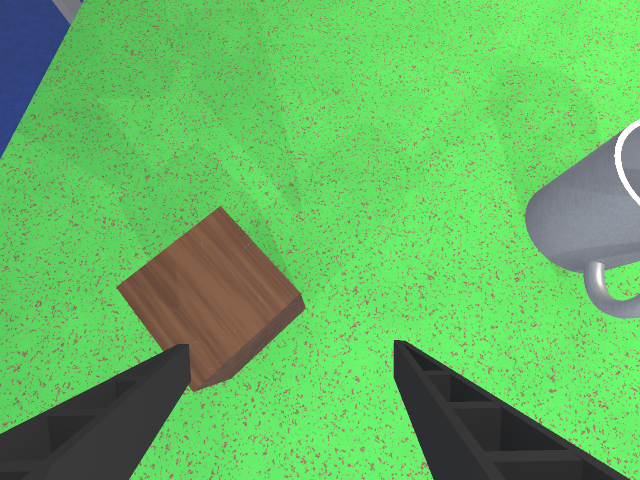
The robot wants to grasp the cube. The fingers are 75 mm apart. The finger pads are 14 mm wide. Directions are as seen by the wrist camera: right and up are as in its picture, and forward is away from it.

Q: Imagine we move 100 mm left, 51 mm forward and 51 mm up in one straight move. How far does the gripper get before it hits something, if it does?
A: About 95 mm

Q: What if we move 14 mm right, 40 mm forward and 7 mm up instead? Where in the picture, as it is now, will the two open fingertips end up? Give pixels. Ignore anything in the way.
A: (251, 317) and (403, 315)

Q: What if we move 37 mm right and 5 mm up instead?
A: (290, 348) and (493, 345)
